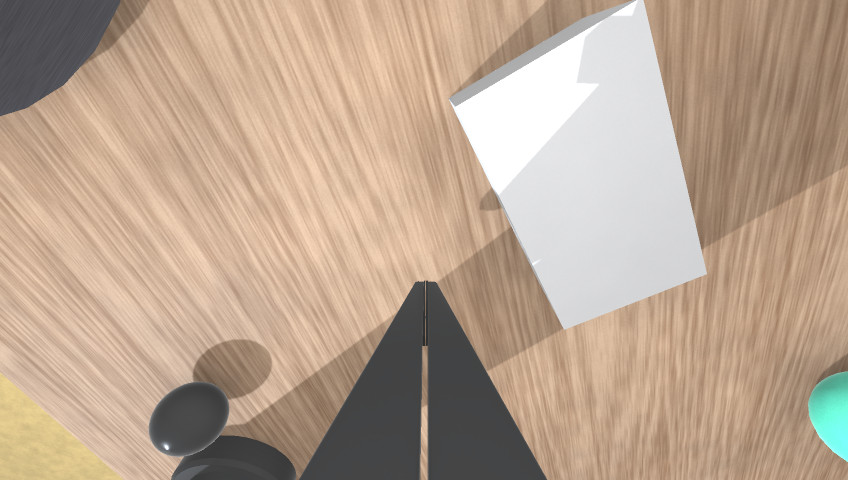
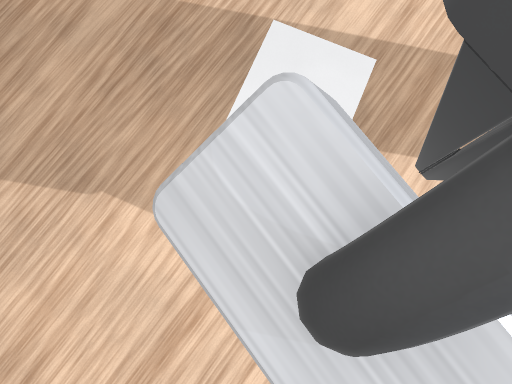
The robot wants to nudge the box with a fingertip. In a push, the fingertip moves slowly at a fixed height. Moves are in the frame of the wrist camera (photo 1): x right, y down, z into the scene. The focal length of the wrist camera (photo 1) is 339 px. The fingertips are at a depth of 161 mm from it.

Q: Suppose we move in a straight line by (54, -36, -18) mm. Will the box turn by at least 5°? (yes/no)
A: no

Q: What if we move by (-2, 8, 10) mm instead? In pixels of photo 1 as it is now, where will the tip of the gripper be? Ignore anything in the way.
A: (421, 297)
